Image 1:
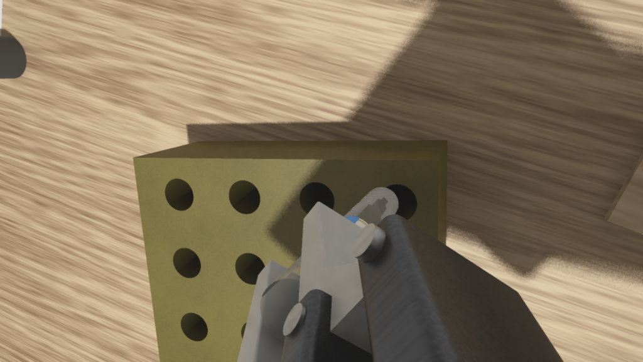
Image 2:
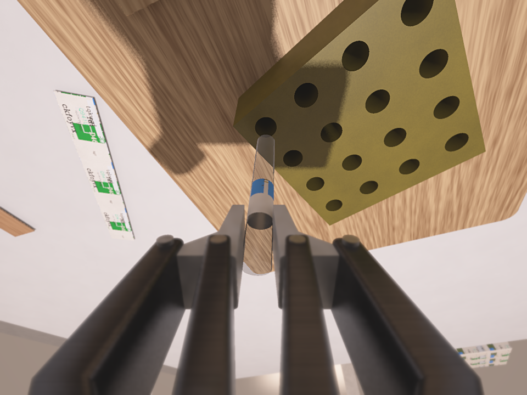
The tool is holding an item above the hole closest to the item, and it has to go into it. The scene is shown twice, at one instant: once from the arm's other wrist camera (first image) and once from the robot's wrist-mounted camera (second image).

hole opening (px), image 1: (397, 203)
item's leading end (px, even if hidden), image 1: (382, 203)
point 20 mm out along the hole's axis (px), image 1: (387, 218)
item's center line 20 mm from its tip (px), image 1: (371, 216)
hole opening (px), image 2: (265, 127)
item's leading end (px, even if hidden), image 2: (266, 142)
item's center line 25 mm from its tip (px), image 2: (264, 164)
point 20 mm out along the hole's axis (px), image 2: (266, 142)
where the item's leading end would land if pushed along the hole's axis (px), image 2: (265, 134)
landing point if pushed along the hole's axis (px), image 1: (387, 195)
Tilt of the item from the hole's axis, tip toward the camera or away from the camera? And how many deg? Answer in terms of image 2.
1° toward
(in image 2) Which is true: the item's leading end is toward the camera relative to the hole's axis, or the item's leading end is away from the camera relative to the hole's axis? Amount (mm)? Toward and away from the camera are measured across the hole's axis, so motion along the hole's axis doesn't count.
4.6 mm away
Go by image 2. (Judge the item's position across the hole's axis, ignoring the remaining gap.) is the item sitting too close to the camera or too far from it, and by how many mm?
too far from the camera, 4.6 mm
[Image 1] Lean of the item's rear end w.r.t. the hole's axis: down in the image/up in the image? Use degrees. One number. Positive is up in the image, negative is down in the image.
+3
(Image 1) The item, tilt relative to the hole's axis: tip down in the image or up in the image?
down
